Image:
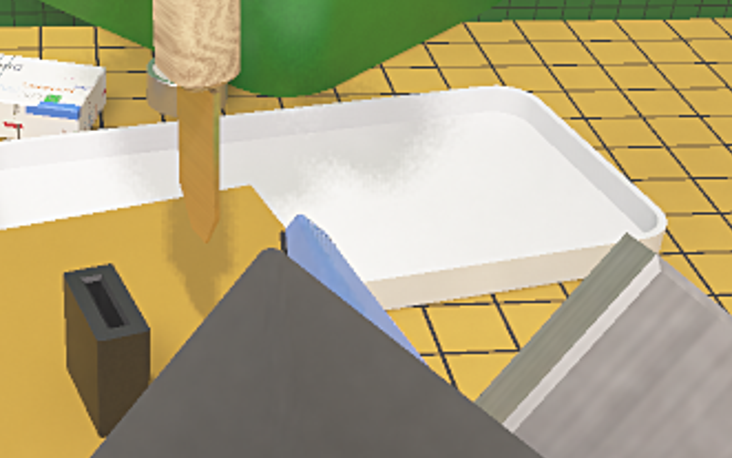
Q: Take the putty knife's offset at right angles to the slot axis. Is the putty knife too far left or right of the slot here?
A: right
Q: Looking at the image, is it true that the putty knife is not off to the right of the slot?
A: No
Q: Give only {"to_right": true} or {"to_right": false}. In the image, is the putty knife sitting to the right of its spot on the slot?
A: {"to_right": true}
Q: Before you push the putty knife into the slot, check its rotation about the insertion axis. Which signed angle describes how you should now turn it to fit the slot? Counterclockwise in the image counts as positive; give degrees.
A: -6.3°
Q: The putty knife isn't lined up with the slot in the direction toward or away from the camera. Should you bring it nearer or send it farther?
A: Nearer
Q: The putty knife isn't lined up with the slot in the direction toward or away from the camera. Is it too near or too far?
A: Too far
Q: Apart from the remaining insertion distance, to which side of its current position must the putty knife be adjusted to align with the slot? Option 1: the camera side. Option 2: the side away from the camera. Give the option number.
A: 1
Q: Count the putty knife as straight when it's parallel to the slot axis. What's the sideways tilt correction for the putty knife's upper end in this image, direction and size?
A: Right, 2.6°
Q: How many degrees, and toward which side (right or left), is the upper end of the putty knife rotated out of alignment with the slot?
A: 2.6° to the left
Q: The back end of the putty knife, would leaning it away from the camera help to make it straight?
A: Yes
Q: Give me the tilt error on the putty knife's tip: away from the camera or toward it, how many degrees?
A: Away from the camera, 2.1°
